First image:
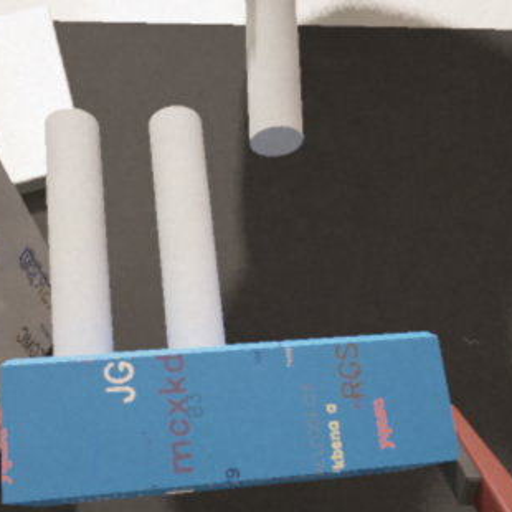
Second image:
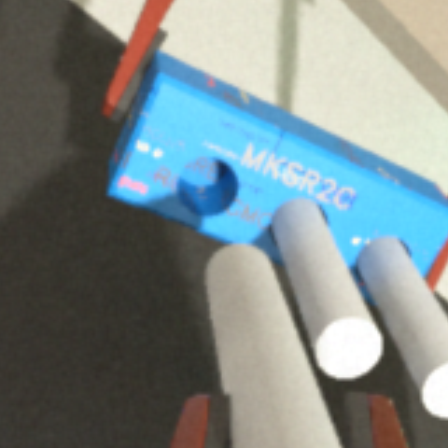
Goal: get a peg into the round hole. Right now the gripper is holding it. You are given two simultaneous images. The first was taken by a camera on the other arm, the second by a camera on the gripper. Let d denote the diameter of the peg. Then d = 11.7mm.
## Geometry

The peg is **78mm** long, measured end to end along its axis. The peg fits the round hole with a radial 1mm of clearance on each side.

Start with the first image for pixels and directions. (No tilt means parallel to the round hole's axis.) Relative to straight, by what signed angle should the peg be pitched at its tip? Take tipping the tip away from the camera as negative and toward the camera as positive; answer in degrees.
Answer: +4°
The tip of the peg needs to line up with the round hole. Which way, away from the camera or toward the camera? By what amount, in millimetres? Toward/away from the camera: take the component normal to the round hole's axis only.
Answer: Away, 2.6 mm
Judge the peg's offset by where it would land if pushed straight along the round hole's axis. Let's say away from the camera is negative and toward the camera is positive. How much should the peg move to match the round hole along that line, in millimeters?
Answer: -2.6 mm
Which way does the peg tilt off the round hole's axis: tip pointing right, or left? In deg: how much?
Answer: Left, 5°
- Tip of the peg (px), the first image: (276, 141)
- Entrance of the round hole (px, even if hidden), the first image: (307, 363)
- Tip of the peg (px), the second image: (239, 276)
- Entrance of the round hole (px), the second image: (208, 187)
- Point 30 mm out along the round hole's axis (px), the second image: (219, 240)
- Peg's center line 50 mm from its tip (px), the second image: (272, 401)
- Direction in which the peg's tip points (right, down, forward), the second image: [-0.12, -0.43, 0.90]
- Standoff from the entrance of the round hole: 50.8 mm
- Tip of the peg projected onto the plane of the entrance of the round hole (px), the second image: (216, 179)
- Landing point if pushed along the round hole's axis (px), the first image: (306, 360)
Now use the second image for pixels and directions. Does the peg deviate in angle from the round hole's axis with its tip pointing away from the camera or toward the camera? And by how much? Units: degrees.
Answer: Away, 7°
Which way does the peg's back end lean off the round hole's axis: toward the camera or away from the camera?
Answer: Toward
